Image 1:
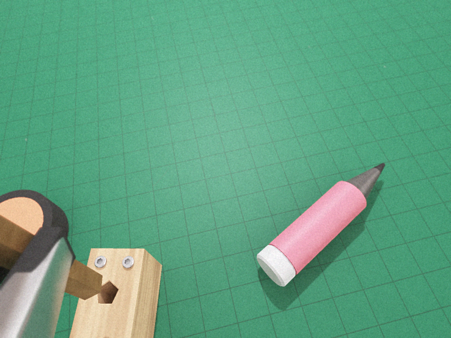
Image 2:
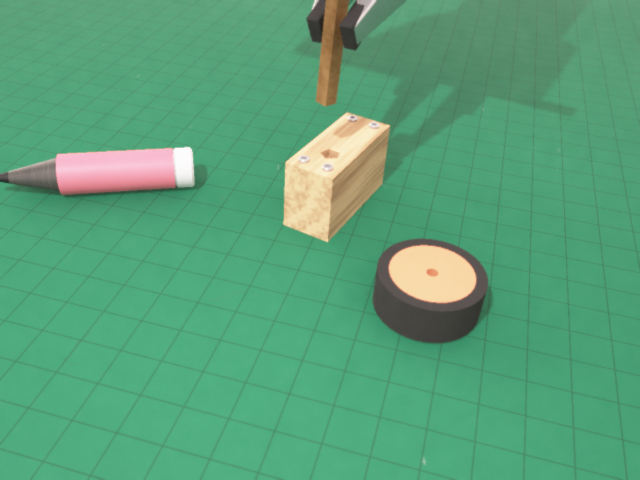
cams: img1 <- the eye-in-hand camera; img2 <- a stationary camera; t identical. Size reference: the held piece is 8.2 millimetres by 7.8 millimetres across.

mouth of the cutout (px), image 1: (106, 293)
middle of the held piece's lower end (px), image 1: (91, 285)
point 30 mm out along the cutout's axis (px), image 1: (66, 279)
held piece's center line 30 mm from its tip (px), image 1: (26, 253)
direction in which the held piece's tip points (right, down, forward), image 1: [0.13, 0.57, 0.81]
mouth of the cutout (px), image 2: (330, 153)
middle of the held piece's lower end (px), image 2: (326, 100)
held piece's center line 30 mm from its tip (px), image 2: (333, 31)
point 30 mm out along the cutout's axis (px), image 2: (335, 87)
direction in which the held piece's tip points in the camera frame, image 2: [-0.09, 0.70, 0.70]
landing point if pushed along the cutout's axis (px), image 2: (322, 150)
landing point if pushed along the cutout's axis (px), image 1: (117, 294)
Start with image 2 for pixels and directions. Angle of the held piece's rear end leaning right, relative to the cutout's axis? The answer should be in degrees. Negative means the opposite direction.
+2
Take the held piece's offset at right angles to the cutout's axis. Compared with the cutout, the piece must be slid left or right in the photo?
Right
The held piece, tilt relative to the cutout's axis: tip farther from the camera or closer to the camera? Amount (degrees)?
farther, 7°
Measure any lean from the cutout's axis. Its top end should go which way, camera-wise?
Away from the camera.
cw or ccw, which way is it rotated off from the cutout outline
ccw
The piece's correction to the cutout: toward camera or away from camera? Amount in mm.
Toward camera, 2.4 mm.
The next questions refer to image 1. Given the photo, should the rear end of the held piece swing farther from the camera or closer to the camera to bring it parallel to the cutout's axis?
closer
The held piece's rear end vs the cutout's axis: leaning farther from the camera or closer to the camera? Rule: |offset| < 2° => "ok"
farther
